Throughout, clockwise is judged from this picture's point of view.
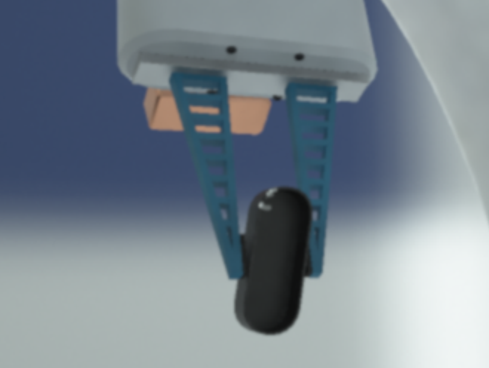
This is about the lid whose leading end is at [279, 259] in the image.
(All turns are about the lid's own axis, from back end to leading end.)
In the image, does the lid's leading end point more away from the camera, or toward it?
toward
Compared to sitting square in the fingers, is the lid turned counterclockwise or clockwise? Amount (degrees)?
6 degrees clockwise
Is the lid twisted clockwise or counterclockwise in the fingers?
clockwise
